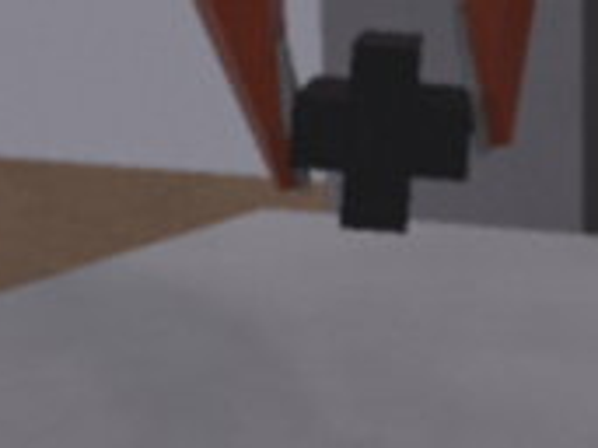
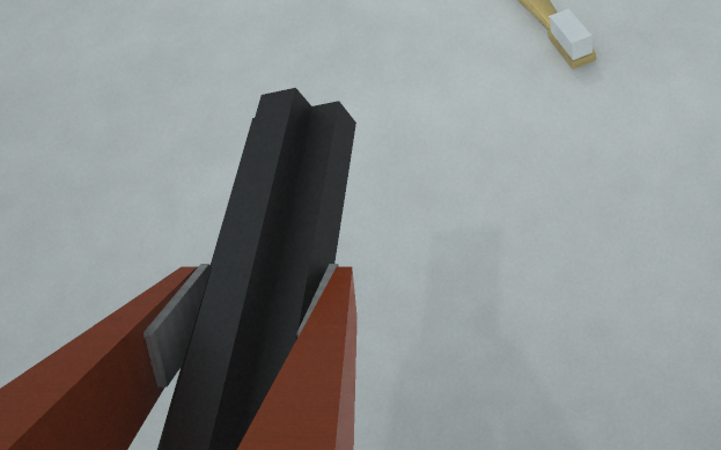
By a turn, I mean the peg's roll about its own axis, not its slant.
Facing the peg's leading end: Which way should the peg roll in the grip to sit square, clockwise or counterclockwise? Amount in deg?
counterclockwise, 16 degrees
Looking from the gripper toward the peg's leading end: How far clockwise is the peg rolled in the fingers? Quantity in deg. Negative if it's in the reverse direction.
-16
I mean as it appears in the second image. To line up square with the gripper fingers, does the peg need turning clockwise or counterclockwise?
clockwise
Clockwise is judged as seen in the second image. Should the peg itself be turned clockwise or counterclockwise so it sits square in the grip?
clockwise
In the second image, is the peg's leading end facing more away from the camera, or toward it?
away
